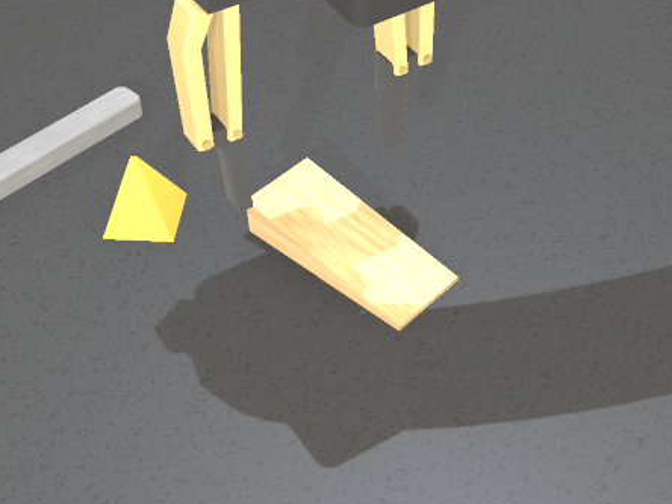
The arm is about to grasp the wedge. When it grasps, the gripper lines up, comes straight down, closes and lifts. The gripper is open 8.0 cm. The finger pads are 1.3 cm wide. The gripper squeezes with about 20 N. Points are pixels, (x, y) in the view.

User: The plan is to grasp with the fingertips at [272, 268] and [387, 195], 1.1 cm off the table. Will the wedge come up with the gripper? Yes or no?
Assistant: Yes
